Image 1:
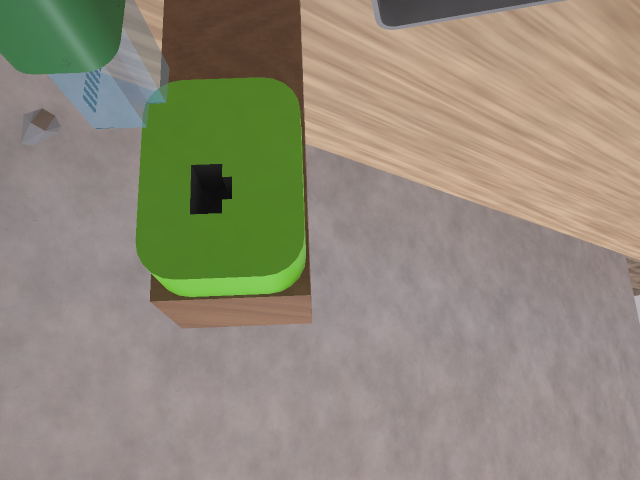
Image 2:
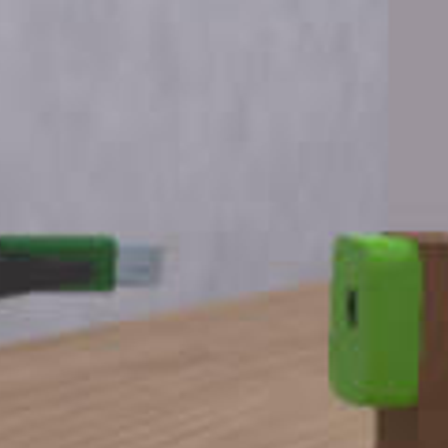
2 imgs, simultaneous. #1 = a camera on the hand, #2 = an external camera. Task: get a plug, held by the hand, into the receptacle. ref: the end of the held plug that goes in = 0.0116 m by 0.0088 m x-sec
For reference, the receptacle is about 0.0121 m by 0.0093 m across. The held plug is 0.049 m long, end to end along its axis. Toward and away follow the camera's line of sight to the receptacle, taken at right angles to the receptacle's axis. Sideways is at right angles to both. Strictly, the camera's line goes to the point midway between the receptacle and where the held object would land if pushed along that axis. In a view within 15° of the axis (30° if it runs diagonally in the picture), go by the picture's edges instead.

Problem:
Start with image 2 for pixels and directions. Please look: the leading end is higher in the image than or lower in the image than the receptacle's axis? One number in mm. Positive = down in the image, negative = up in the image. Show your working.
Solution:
Leading end at (160, 265), receptacle at (352, 308)
Gap along the axis ≈ 60.0 mm
Pushed straight in, it lands at (353, 268)
Its miss has a component of 40.1 px up in the image
Scale that way ≈ 3.35 px/mm
Offset = 40.1 / 3.35 = 12.0 mm
Answer: -12.0
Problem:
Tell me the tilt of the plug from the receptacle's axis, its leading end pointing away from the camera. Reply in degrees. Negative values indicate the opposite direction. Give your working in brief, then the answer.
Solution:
If it were straight, the plug would be seen about 77° from end-on
It's seen about 73° from end-on
Its tail end leans 77 - 73 = 4° closer to the camera, so its leading end points farther from the camera
Answer: 4
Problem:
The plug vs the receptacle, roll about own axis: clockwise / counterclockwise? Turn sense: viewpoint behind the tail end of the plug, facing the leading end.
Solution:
Clockwise
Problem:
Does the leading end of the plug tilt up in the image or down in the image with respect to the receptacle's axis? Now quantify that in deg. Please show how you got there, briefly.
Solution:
Leading end at (160, 265)
10 mm back along its center line: (127, 264)
If it were straight, that would be at (127, 264)
The difference has a component of 0.3 px down in the image
At about 3.42 px/mm, that's 0.3 / 3.42 = 0.1 mm
Its tail end leans asin(0.1 / 10) = 1° that way, so its leading end points up in the image
Answer: Up, 1°
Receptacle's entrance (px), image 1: (206, 188)
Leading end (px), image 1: (125, 88)
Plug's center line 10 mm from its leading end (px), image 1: (92, 38)
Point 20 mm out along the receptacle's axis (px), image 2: (288, 307)
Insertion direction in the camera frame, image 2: [0.98, 0.05, 0.21]
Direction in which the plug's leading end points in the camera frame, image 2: [0.96, 0.05, 0.28]
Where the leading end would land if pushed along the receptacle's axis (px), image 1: (208, 239)
